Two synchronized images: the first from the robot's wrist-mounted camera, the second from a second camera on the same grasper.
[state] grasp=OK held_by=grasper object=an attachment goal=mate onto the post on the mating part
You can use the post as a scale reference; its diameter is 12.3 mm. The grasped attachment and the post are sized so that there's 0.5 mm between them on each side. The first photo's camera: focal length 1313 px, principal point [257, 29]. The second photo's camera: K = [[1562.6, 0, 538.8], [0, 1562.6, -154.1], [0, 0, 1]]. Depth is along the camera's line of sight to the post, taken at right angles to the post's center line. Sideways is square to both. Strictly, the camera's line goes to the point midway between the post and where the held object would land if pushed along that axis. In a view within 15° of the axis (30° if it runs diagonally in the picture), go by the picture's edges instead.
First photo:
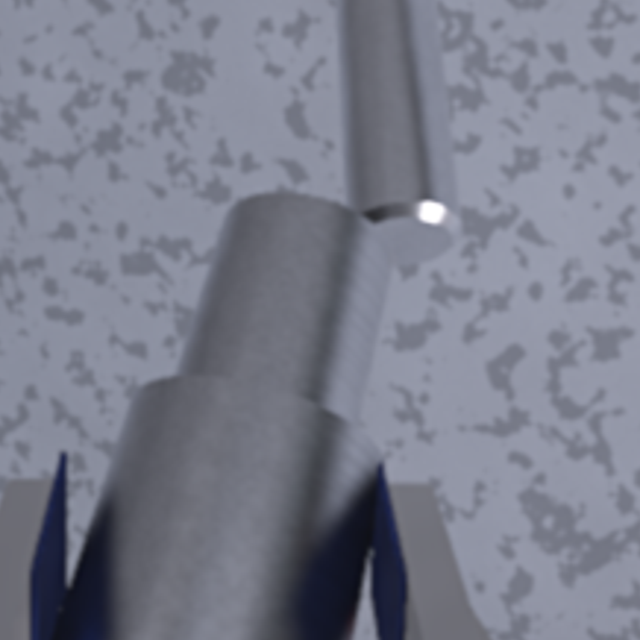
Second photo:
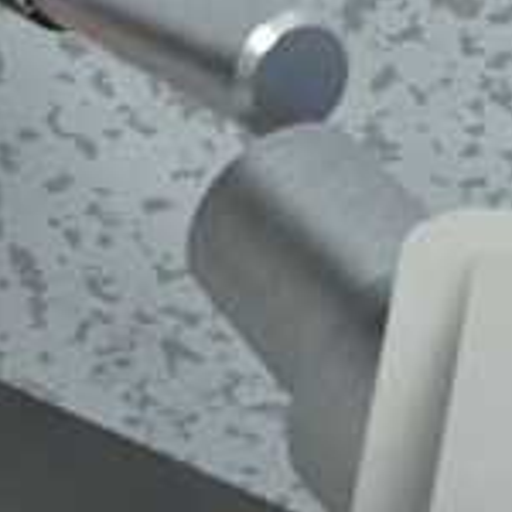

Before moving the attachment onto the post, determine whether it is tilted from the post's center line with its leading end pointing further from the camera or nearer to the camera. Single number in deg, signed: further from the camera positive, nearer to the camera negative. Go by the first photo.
2

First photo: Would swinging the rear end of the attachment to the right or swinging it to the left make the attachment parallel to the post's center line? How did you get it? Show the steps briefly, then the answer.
Leading end at [308, 240]
30 mm back along its center line: [232, 528]
If it were straight, that would be at [316, 540]
The difference has a component of 83.0 px to the left
At about 11.36 px/mm, that's 83.0 / 11.36 = 7.3 mm
Its rear end leans asin(7.3 / 30) = 14° that way, so its leading end points to the right
Answer: Right

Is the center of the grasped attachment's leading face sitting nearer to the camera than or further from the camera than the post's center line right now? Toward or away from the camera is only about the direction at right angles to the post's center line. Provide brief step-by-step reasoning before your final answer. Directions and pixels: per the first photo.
The first photo: leading end at [308, 240], post at [405, 242]
The second photo: leading end at [278, 211], post at [301, 79]
Let g be the gap along the axis, d the offset away from the first photo's camera, and s the offset to the right in the first photo
s ≈ -10.0 mm
In the first photo it looks -0.7 mm out along the axis: 0.87 g + 0.5 d + 0.02 s = -0.7
In the second photo it looks 10.9 mm across the axis (down is positive): -0.64 d - 0.77 s = 10.9
Solving: g = 2.3 mm, d = -5.0 mm
Answer: Nearer
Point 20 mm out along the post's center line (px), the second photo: [438, 147]
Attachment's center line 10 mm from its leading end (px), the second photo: [340, 277]
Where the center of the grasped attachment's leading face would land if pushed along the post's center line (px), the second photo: [264, 202]
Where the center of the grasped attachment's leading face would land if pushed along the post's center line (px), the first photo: [307, 221]
